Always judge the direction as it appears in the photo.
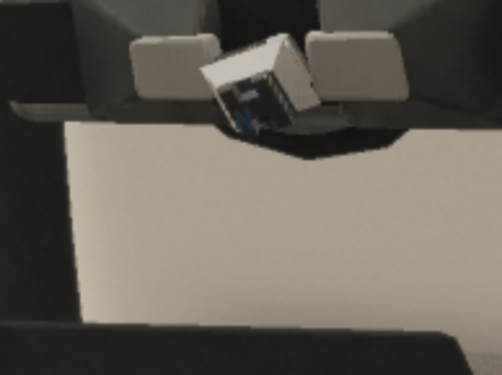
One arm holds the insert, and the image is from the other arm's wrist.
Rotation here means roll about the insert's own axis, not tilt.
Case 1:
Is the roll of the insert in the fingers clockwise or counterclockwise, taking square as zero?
counterclockwise

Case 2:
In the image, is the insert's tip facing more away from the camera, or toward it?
toward

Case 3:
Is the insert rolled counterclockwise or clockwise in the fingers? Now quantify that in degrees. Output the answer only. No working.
counterclockwise, 19°
